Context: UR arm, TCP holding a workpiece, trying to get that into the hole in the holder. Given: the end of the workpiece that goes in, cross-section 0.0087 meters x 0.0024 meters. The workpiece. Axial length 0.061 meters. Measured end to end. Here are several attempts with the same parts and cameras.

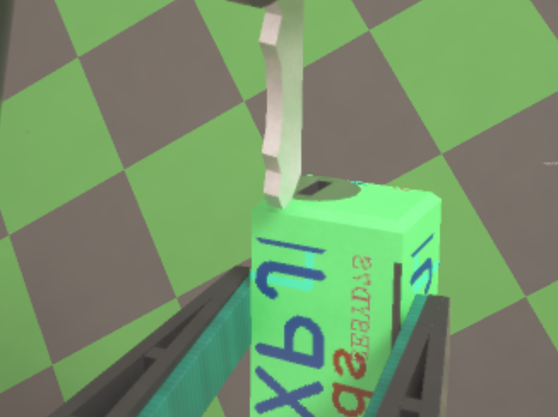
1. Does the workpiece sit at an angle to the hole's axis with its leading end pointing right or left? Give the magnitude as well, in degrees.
0 deg

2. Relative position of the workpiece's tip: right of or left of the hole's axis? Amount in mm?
left, 5 mm

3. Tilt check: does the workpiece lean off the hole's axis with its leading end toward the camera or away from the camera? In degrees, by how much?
away, 19 deg

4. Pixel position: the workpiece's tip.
[279, 202]

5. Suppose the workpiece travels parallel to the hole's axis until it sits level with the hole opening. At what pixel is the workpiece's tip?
[279, 207]

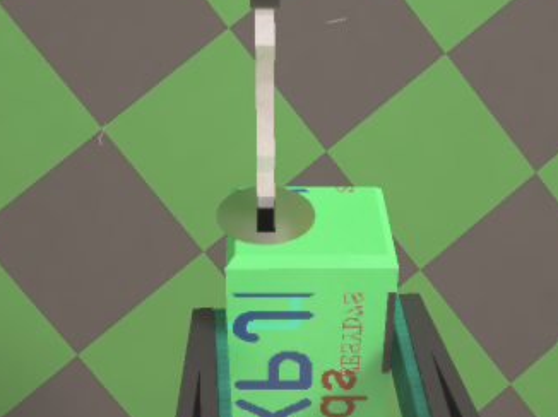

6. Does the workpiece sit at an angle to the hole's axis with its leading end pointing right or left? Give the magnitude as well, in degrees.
0 deg

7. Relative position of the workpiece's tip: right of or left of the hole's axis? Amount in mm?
0 mm

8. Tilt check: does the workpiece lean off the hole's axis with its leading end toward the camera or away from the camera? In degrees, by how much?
0 deg

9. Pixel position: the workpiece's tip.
[265, 202]

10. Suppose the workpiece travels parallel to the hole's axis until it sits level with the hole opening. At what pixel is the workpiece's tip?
[265, 214]

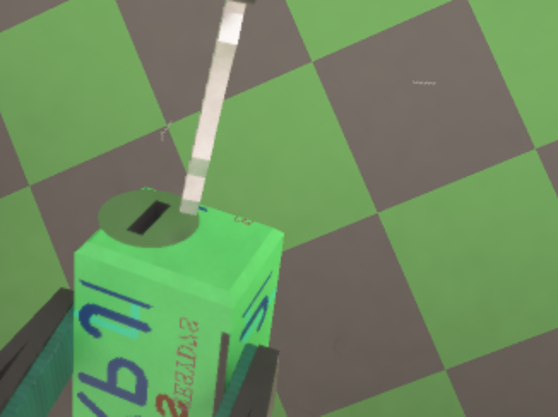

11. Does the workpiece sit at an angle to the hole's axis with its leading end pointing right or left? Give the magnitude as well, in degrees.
left, 7 deg

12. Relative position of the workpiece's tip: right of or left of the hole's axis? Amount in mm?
right, 6 mm

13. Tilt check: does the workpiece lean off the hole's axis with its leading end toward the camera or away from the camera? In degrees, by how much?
toward, 2 deg

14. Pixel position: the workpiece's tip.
[188, 208]

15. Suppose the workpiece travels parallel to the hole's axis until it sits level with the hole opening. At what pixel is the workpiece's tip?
[187, 226]

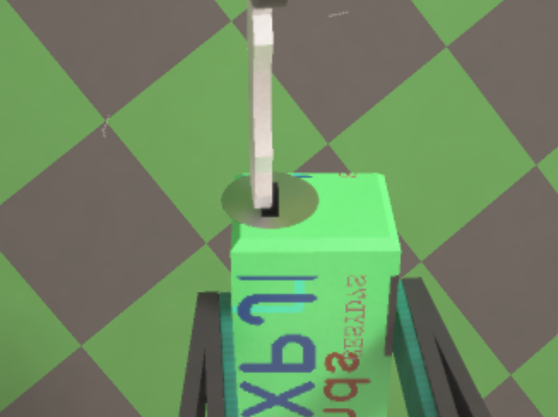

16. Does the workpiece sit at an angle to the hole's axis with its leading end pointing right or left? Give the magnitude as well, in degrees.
0 deg

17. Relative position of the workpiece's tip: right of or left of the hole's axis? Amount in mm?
left, 1 mm

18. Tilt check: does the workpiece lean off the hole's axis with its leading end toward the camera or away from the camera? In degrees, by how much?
0 deg

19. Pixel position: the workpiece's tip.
[261, 202]

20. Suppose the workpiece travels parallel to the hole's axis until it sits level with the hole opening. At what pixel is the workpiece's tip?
[261, 209]

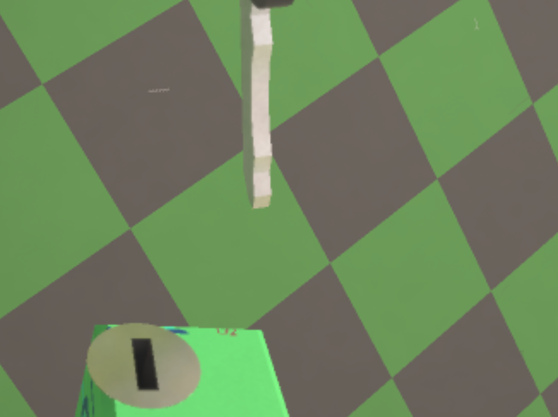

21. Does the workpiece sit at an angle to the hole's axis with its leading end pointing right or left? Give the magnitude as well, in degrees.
right, 14 deg

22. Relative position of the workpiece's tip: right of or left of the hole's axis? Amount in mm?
right, 9 mm

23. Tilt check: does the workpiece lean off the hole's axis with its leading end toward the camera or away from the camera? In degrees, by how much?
away, 5 deg

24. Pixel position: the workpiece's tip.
[258, 202]

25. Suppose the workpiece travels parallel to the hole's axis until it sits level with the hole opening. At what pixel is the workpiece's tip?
[237, 272]

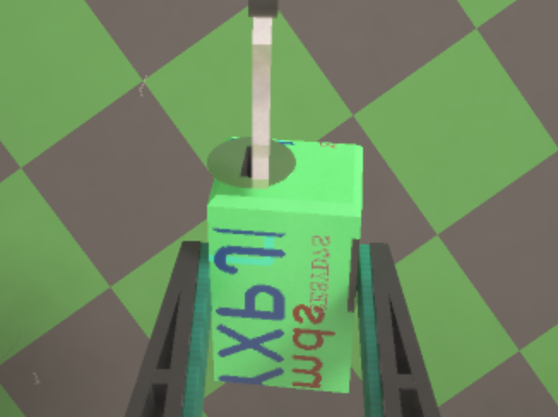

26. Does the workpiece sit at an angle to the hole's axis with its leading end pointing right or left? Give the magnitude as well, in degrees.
left, 1 deg

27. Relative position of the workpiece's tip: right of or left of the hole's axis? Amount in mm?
right, 1 mm

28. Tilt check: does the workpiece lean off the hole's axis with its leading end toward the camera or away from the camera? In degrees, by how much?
away, 5 deg

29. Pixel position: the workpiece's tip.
[260, 182]

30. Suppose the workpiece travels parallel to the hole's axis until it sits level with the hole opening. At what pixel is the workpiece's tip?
[260, 199]

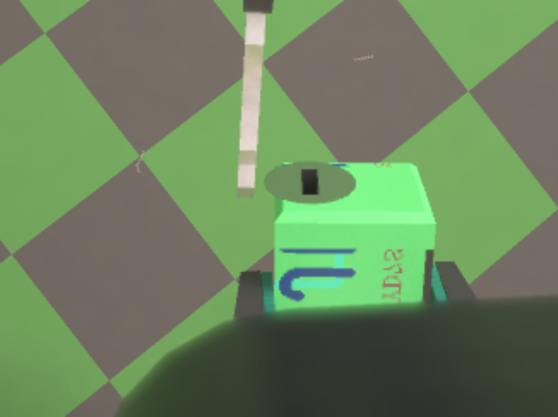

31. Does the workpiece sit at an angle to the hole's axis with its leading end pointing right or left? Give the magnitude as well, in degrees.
left, 4 deg

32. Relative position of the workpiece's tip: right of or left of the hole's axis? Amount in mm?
left, 10 mm

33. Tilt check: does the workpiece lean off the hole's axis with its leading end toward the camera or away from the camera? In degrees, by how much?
away, 11 deg

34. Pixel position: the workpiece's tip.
[245, 192]

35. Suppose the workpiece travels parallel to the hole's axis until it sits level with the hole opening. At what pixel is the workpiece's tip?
[245, 205]

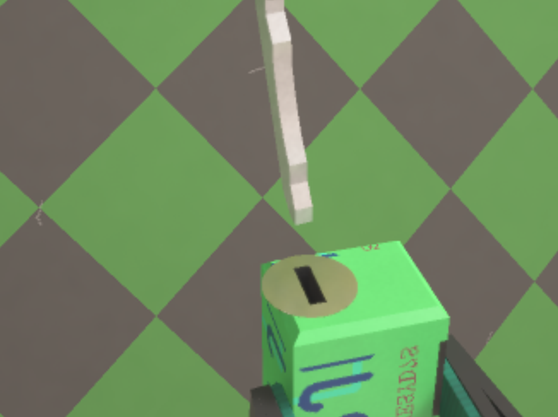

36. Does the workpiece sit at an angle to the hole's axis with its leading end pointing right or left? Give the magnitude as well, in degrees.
right, 8 deg

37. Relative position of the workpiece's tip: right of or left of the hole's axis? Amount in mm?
left, 1 mm

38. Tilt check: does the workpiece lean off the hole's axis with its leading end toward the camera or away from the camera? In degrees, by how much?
toward, 6 deg

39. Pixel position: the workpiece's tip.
[301, 219]

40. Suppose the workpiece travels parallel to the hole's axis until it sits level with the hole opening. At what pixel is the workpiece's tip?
[300, 302]
